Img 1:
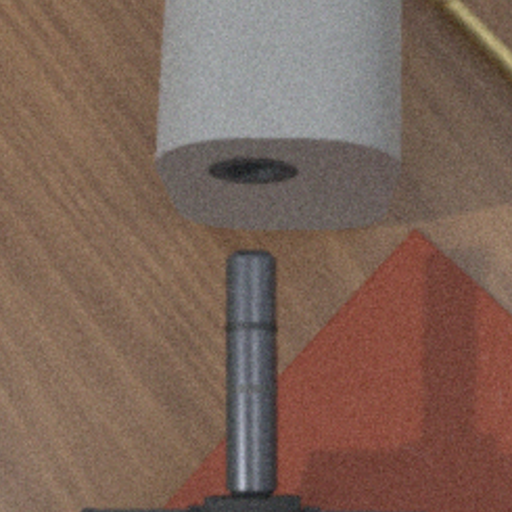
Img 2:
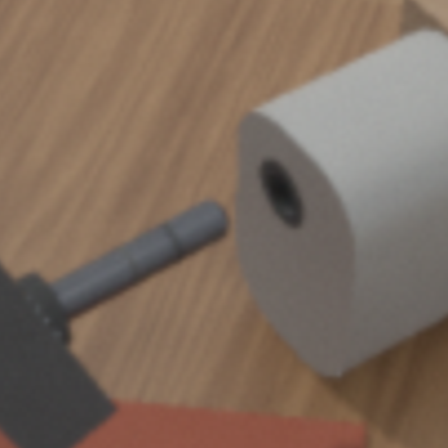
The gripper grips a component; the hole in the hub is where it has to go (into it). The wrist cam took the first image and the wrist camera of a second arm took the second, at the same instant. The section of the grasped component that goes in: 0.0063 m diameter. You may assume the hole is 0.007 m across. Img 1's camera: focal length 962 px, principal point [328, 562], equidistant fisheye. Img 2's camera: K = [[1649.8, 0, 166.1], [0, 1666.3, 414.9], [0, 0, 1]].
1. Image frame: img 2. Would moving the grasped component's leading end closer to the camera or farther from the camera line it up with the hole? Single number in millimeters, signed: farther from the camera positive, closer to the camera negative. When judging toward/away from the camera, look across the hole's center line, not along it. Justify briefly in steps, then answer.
Img 2: tip at [221, 215], hole at [281, 193]
Img 1: tip at [251, 252], hole at [252, 171]
Let g be the gap along the axis, d the offset away from img 2's camera, and s the offset downward in img 2
s ≈ -1.1 mm
In img 2 it looks 9.4 mm out along the axis: 0.91 g + 0.42 d = 9.4
In img 1 it looks 0.1 mm across the axis (right is positive): -0.57 d + 0.82 s = 0.1
Solving: g = 11.1 mm, d = -1.8 mm
Answer: 1.8
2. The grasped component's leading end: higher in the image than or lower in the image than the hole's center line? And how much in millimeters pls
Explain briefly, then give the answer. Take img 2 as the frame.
Tip at [221, 215], hole at [281, 193]
Gap along the axis ≈ 11.2 mm
Pushed straight in, it lands at [282, 184]
Its miss has a component of 7.5 px up in the image
Scale that way ≈ 6.68 px/mm
Offset = 7.5 / 6.68 = 1.1 mm
Answer: 1.1 mm higher
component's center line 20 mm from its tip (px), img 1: [251, 414]
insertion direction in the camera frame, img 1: [0.01, -0.99, -0.11]
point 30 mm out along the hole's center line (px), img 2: [114, 277]
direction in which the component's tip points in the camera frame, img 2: [0.83, -0.47, 0.30]
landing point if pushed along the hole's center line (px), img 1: [253, 166]
